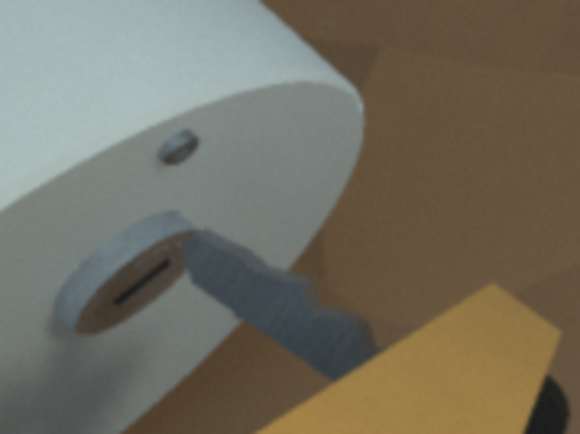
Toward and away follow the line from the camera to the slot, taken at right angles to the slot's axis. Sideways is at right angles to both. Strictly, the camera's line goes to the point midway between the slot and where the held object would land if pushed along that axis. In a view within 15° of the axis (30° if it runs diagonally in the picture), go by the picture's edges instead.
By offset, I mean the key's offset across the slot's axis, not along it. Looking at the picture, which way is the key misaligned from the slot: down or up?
Up
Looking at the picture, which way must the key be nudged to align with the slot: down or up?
Down
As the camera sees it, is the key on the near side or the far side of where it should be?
the near side
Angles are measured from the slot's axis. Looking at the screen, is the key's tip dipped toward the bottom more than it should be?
Yes
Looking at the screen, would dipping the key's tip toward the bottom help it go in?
No
